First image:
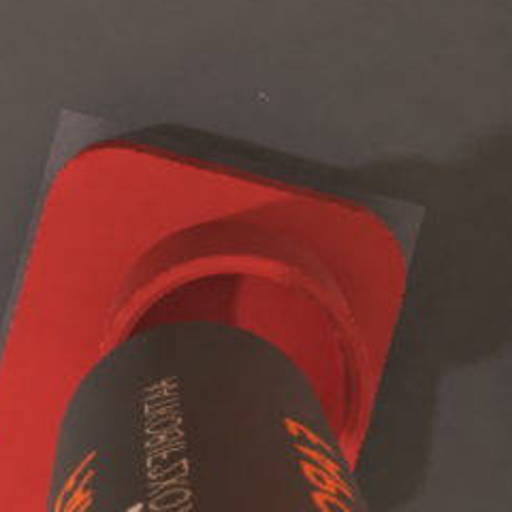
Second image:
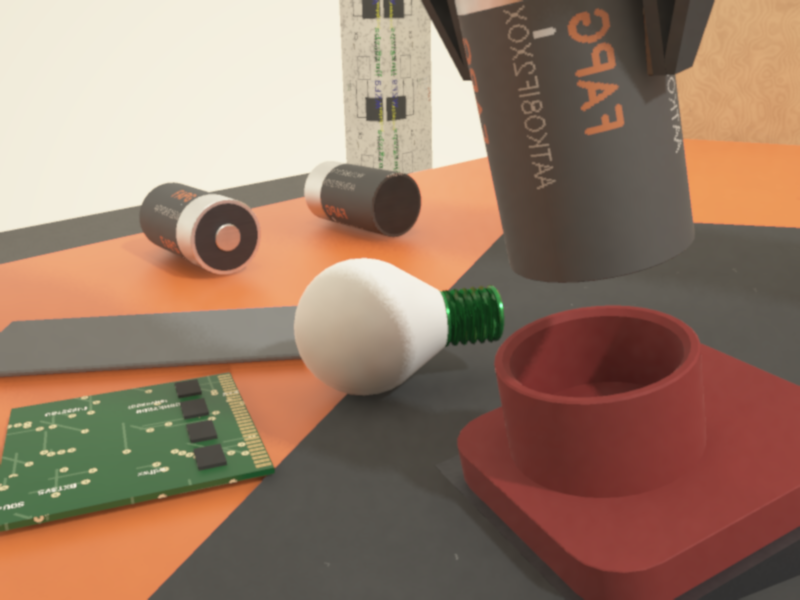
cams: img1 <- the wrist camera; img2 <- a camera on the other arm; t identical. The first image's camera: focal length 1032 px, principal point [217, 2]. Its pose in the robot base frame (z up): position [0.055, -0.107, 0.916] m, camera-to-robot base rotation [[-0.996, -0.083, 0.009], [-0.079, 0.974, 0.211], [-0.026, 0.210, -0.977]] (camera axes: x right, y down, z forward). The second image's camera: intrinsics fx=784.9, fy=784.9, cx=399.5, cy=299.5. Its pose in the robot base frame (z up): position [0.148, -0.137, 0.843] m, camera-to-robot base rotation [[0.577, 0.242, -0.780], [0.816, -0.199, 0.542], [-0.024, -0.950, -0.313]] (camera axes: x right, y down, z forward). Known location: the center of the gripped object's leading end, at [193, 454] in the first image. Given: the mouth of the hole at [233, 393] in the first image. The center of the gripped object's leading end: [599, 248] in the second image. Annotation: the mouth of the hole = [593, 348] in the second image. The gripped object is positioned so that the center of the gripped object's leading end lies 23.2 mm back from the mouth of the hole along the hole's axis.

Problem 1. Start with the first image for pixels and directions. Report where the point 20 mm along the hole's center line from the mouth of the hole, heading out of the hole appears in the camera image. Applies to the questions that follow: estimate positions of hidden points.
[240, 457]
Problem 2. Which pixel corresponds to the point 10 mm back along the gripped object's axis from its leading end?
[199, 496]
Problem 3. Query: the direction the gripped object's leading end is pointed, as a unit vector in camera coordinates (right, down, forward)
[-0.09, -0.03, 1.00]
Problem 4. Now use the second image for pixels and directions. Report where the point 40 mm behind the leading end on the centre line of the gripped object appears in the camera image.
[562, 23]
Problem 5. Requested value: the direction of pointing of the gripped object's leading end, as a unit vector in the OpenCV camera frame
[0.24, 0.91, 0.33]
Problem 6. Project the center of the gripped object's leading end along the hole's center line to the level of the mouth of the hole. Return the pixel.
[612, 359]
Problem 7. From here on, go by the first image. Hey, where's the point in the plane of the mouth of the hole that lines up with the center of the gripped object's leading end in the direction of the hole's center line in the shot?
[192, 380]
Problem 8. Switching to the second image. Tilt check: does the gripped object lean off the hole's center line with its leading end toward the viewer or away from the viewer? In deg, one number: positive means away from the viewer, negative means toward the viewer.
-3
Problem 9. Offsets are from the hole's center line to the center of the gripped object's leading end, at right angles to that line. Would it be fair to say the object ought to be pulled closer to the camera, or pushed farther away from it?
pushed
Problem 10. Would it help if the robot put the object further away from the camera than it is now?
Yes
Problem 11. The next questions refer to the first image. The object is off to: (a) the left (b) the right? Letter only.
a
